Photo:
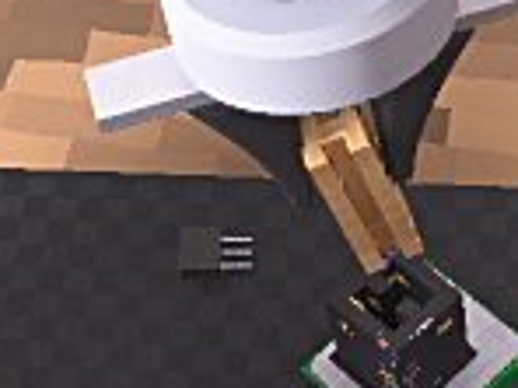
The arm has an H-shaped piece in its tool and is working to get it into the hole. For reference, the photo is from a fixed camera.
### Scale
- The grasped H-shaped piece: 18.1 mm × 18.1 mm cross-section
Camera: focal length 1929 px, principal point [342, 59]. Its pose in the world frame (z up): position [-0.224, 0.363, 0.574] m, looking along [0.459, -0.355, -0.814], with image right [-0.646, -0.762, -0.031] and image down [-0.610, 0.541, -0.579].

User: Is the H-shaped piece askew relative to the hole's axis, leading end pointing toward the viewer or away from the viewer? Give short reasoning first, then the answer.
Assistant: Leading end at [387, 238]
50 mm back along its center line: [346, 161]
If it were straight, that would be at [371, 137]
The difference has a component of 17.7 px toward the viewer
At about 2.84 px/mm, that's 17.7 / 2.84 = 6.2 mm
Its back end leans asin(6.2 / 50) = 7° that way, so its leading end points away from the viewer
So: away
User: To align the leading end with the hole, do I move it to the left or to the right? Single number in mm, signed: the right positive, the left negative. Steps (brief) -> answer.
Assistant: Leading end at [387, 238], hole at [393, 295]
Gap along the axis ≈ 30.9 mm
Pushed straight in, it lands at [396, 294]
Its miss has a component of 2.3 px to the right
Scale that way ≈ 3.21 px/mm
Offset = 2.3 / 3.21 = 0.7 mm
So: -0.7
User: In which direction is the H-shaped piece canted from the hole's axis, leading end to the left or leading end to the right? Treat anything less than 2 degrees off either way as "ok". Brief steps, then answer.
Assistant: Leading end at [387, 238]
50 mm back along its center line: [346, 161]
If it were straight, that would be at [371, 137]
The difference has a component of 28.6 px to the left
At about 3.59 px/mm, that's 28.6 / 3.59 = 8.0 mm
Its back end leans asin(8.0 / 50) = 9° that way, so its leading end points to the right
So: right
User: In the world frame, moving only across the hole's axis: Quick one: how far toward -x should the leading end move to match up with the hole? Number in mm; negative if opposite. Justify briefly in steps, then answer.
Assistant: Move to the right ≈ -0.7 mm, along [-0.55, -0.83, 0.06]
Move away from the viewer ≈ -0.3 mm, along [0.83, -0.55, -0.09]
x: -0.7 × -0.55 + -0.3 × 0.83 = 0.1 mm
So: -0.1
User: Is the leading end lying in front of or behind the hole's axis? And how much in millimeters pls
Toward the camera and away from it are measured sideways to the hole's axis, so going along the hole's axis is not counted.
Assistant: behind, 0.3 mm
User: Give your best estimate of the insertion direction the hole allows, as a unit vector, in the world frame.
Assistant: [-0.11, -0.01, -0.99]
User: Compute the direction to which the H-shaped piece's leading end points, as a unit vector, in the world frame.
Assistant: [-0.09, -0.21, -0.97]
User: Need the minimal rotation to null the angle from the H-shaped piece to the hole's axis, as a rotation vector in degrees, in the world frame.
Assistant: [12, 1, -1]
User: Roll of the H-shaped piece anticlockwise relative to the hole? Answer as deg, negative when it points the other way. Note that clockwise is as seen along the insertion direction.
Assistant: -28
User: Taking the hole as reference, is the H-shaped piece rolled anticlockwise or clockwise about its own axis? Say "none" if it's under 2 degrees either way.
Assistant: clockwise
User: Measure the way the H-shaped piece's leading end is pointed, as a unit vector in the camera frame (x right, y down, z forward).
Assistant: [0.25, 0.51, 0.83]
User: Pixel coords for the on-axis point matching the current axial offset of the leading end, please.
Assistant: [385, 239]
